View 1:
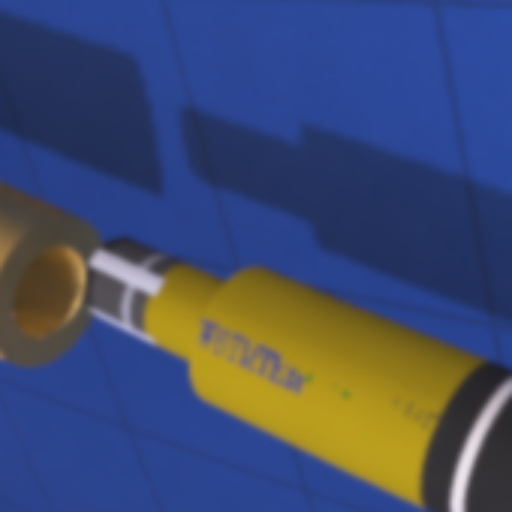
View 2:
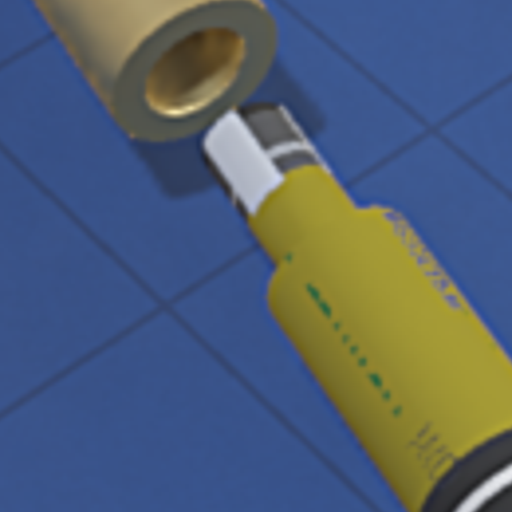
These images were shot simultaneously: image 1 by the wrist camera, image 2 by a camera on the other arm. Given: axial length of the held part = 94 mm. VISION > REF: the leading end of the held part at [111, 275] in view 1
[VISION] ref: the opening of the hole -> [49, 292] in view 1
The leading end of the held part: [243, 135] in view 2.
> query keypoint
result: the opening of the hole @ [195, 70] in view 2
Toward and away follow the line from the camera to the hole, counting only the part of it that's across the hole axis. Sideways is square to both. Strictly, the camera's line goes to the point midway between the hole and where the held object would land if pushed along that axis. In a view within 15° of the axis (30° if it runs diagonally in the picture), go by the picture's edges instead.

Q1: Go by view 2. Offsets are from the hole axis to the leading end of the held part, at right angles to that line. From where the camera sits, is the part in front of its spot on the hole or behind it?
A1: behind
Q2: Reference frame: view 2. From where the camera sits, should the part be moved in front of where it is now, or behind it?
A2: in front
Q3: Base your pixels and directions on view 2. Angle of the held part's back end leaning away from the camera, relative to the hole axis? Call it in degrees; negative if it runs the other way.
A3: 0
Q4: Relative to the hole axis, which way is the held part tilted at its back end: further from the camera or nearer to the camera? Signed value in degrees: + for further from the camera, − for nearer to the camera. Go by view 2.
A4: 0
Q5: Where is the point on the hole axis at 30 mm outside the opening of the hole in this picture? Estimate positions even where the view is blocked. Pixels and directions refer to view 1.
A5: [313, 423]
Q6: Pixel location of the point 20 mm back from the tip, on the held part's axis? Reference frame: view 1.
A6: [287, 357]
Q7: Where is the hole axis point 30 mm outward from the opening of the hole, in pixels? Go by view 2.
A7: [392, 344]
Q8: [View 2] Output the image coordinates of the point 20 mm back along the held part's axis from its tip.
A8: [373, 315]
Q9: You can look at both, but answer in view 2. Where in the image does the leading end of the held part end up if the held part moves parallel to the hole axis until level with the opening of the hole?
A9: [213, 94]
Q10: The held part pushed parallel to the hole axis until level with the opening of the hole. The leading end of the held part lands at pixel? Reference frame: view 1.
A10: [74, 257]
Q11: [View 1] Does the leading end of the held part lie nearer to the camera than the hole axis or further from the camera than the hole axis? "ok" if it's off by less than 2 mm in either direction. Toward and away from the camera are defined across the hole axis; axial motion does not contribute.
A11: ok
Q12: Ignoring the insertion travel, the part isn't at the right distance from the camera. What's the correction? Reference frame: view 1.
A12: Bring it closer to the camera.
